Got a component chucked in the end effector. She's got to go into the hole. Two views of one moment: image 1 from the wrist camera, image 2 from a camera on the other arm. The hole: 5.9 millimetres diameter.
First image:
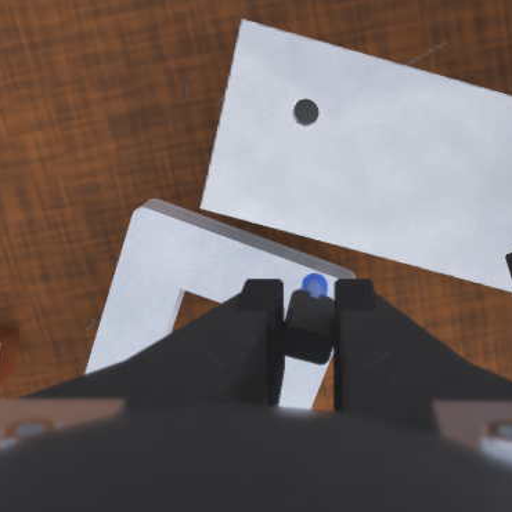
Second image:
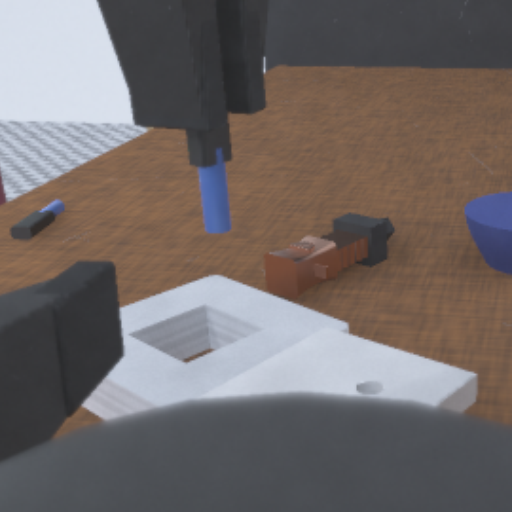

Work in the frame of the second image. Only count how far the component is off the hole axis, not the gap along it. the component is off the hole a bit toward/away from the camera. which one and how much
away, 12 mm
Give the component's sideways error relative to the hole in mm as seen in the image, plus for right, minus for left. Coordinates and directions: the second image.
-29 mm
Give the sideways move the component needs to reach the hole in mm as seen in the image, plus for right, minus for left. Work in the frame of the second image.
+29 mm
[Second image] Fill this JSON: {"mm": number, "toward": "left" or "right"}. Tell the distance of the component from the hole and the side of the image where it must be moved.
{"mm": 29, "toward": "right"}
